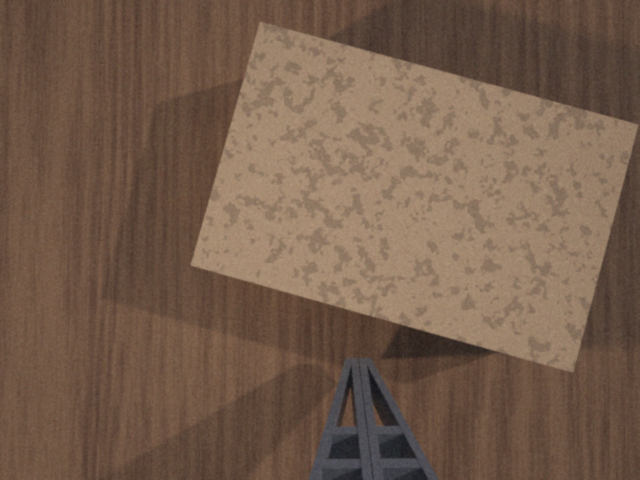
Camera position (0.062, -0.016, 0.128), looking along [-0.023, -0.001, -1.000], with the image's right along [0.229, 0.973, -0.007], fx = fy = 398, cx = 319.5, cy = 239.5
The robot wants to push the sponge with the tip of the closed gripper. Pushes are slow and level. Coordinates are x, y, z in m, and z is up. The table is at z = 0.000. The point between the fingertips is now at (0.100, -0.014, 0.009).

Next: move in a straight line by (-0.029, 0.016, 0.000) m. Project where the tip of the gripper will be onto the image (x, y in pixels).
(387, 261)

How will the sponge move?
It slides along with almost no turn.
